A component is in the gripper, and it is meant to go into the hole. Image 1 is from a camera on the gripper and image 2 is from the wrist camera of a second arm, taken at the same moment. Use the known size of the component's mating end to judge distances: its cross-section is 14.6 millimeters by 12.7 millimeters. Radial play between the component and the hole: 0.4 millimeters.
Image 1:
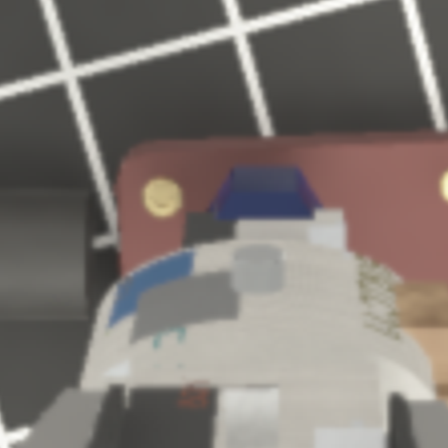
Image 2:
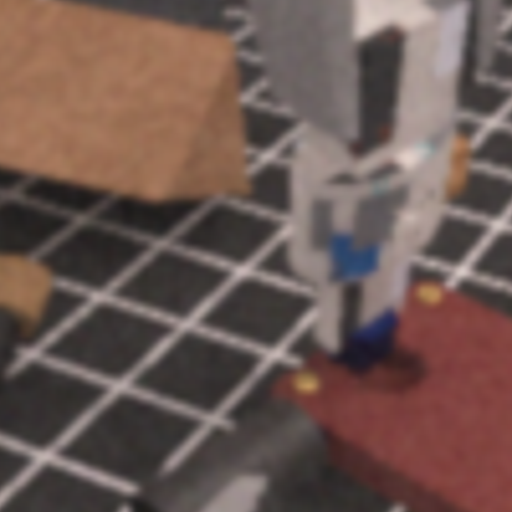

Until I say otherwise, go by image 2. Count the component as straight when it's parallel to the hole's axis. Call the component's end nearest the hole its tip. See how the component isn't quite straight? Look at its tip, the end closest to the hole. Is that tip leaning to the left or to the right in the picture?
Left
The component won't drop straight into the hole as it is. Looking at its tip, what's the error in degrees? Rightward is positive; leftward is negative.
-6°
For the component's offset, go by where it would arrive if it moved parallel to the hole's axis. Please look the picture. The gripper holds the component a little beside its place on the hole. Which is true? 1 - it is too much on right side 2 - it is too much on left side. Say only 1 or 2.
2
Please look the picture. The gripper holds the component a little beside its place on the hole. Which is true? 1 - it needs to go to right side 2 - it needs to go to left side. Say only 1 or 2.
1
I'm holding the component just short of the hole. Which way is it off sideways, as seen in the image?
Left.
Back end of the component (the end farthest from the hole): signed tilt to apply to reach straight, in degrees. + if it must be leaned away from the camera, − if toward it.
9°
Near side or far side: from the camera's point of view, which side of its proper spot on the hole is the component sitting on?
Far side
